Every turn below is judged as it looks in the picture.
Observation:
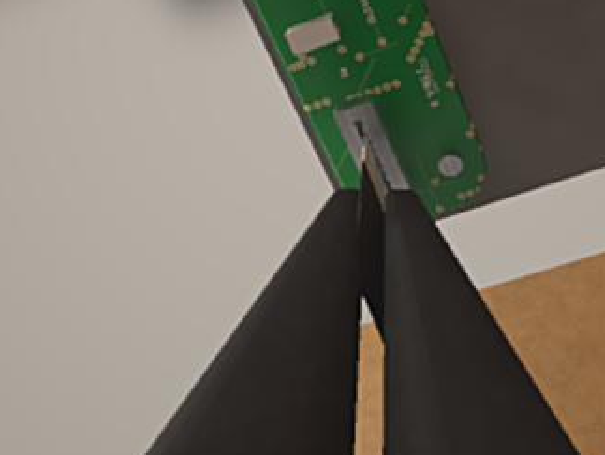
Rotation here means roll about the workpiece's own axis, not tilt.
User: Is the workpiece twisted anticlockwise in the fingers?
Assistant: Yes
